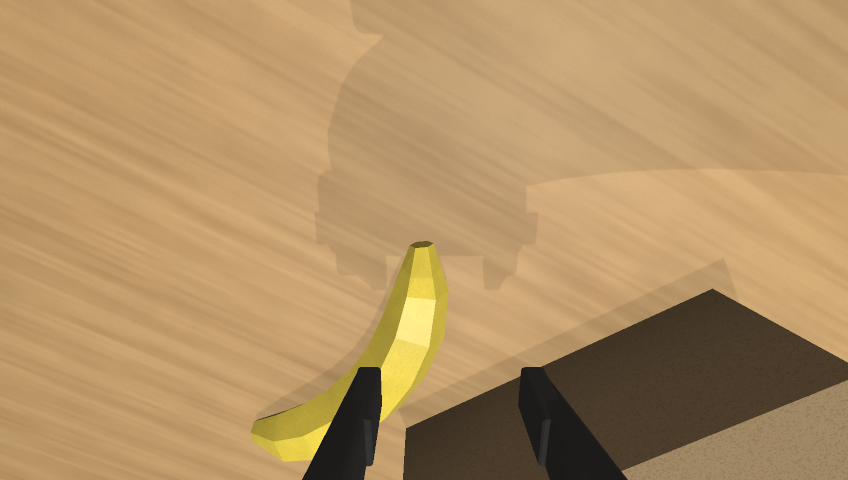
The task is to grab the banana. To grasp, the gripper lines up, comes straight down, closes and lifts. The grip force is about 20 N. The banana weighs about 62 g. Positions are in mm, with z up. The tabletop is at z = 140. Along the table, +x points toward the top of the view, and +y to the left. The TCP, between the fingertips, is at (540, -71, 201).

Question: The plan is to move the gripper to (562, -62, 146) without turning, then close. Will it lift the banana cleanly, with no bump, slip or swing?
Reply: Yes

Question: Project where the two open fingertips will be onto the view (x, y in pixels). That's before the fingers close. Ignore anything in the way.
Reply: (372, 265) and (471, 265)

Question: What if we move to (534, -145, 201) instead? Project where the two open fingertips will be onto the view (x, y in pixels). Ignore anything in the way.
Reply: (609, 404) and (744, 404)

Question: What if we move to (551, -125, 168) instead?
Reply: (526, 310) and (637, 310)

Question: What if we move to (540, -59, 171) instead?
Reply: (358, 337) and (469, 337)

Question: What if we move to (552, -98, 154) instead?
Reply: (453, 292) and (555, 292)

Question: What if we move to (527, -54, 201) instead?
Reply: (331, 422) and (465, 422)

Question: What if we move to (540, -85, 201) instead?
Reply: (423, 386) and (561, 386)
